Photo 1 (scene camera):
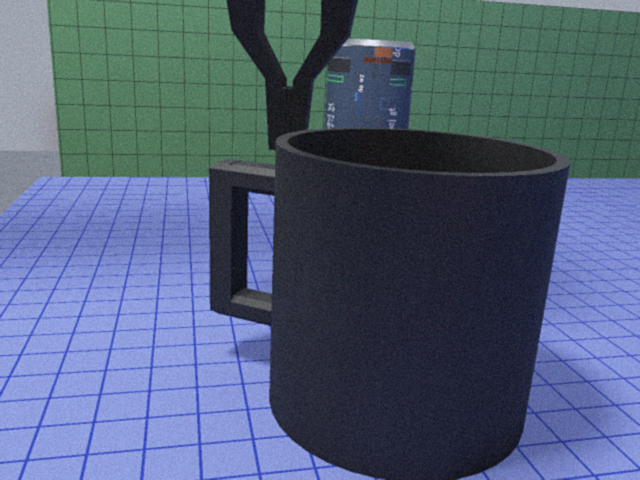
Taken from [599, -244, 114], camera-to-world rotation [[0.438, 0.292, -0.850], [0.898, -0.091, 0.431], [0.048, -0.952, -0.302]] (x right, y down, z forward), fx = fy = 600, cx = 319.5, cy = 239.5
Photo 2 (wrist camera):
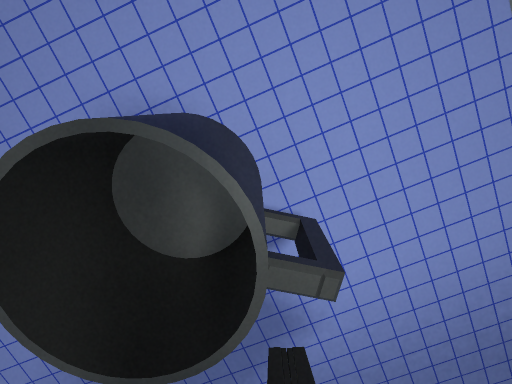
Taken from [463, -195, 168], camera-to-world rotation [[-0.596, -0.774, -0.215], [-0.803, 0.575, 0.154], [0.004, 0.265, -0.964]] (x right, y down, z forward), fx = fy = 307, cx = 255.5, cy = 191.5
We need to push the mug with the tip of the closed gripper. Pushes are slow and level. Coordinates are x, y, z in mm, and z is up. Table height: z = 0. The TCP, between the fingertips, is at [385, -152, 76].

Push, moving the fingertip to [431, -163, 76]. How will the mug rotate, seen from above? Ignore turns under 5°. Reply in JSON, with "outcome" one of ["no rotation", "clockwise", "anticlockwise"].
{"outcome": "anticlockwise"}

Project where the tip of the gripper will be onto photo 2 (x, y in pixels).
[233, 247]

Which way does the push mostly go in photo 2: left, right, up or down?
up

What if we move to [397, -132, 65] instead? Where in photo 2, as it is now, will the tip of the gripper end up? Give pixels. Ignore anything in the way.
[226, 341]

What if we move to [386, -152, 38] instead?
[277, 294]
